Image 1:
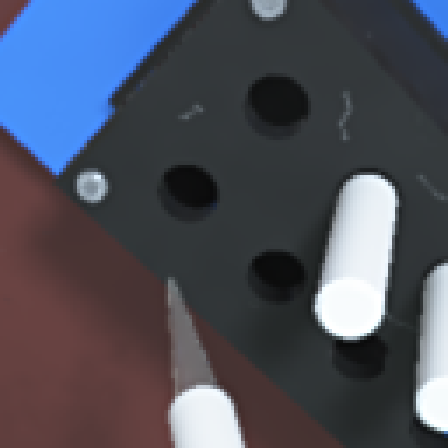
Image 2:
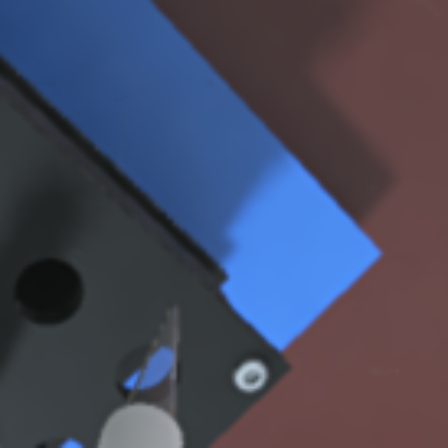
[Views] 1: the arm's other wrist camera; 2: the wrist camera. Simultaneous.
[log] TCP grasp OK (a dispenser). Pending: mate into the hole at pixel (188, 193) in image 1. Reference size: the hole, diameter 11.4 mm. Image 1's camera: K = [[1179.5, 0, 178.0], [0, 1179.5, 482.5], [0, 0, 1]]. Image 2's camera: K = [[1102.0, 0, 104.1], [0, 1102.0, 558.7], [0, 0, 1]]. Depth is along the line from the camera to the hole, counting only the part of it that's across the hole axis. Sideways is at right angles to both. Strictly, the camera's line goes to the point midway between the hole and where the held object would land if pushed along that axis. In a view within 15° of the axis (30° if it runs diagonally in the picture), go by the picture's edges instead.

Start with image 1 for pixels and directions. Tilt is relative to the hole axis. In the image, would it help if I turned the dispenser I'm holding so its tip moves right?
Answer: Yes

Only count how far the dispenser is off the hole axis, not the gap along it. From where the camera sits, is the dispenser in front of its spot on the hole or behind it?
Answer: behind

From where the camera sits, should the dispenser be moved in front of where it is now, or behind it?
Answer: in front

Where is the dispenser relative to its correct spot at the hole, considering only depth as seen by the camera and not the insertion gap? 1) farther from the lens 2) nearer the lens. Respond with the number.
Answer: 1
